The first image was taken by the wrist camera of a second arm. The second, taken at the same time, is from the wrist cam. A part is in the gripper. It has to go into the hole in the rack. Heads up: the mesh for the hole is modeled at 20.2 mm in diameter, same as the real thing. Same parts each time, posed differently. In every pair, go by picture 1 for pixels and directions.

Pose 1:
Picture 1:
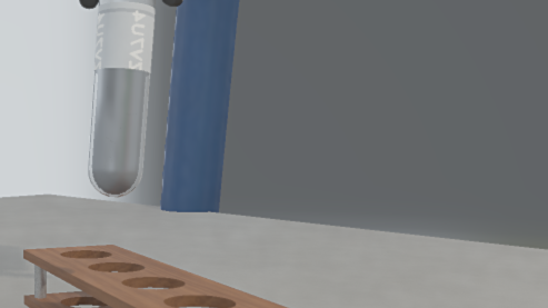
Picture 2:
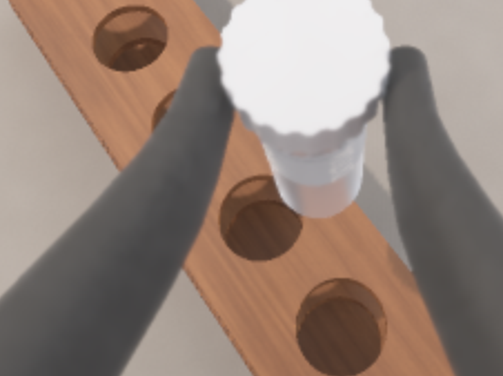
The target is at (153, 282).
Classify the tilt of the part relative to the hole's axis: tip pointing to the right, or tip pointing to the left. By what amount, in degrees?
3.3° left
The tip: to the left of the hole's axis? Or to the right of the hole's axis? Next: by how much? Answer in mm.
13.2 mm left
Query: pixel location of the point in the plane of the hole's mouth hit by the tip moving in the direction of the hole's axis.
(112, 279)
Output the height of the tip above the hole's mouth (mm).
26.9

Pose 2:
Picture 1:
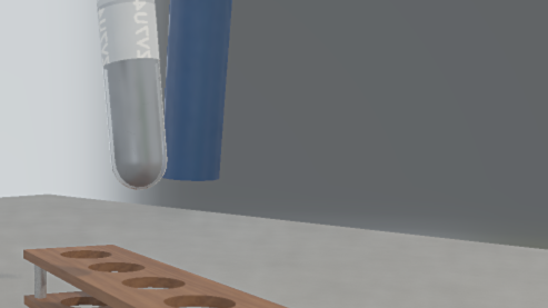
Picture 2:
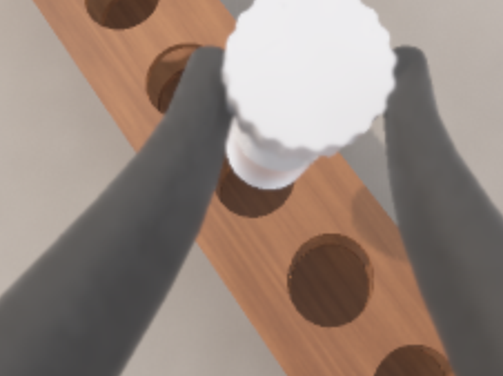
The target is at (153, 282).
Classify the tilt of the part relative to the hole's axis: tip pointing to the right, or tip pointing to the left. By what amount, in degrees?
6.0° right
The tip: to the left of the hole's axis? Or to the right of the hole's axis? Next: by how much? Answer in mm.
4.4 mm left
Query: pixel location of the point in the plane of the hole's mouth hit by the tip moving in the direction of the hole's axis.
(139, 281)
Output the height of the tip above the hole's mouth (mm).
29.5

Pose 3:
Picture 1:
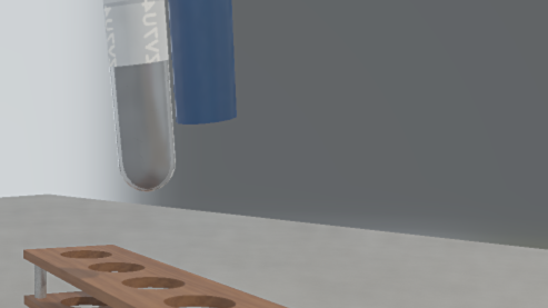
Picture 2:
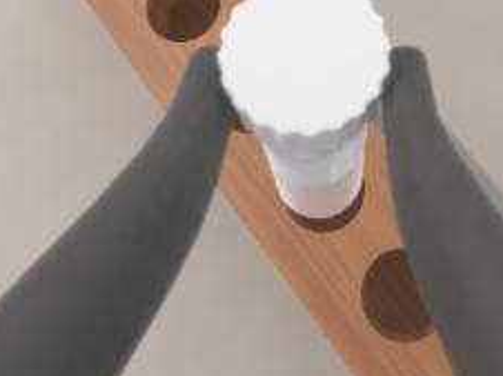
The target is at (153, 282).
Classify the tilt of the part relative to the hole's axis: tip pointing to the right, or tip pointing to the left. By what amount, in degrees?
5.8° right
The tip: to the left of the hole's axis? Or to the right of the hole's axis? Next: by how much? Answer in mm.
1.9 mm left
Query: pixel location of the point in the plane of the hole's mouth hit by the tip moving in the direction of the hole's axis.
(147, 282)
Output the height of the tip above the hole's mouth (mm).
29.2

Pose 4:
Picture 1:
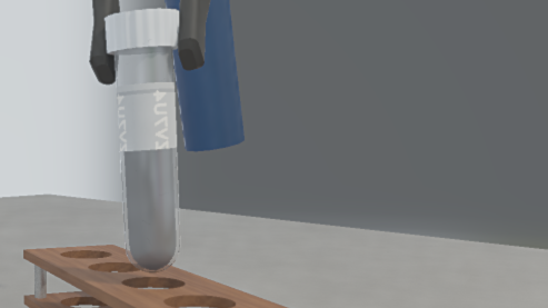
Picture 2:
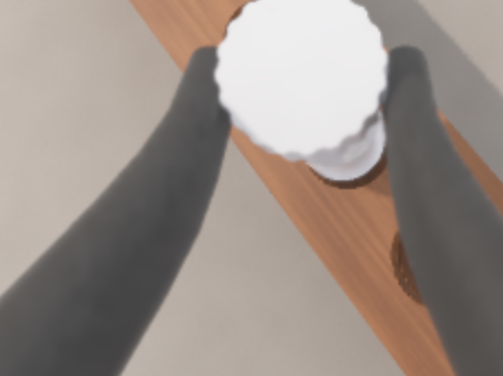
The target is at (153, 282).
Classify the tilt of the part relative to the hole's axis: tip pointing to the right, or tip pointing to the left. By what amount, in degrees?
3.9° right
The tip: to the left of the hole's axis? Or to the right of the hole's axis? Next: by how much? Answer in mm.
0.1 mm right
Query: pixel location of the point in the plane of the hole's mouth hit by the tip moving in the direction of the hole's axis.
(153, 282)
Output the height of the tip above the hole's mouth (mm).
3.5
